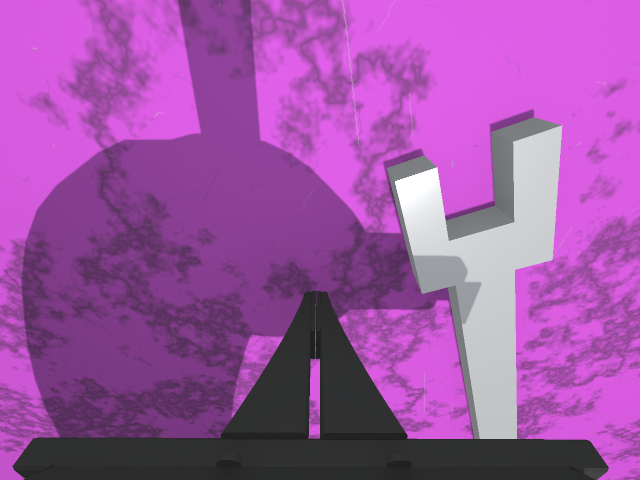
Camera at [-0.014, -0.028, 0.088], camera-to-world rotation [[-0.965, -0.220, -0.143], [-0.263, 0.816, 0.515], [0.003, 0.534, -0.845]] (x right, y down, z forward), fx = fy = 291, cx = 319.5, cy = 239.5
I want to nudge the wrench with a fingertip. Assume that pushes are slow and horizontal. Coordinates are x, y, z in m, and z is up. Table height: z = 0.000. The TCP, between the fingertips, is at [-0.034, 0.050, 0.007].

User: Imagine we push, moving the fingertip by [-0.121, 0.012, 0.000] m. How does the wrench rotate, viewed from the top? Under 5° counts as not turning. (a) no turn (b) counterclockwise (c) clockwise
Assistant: c

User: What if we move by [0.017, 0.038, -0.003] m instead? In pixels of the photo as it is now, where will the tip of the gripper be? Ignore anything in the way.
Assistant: [258, 351]

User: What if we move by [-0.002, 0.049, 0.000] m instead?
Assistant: [293, 378]
